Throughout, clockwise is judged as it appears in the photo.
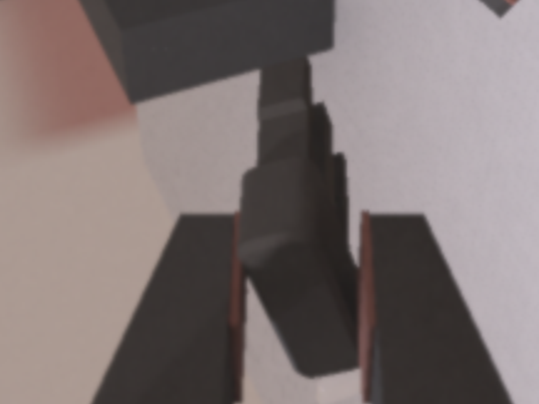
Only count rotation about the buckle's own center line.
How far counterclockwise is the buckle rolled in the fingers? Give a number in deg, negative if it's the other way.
+17
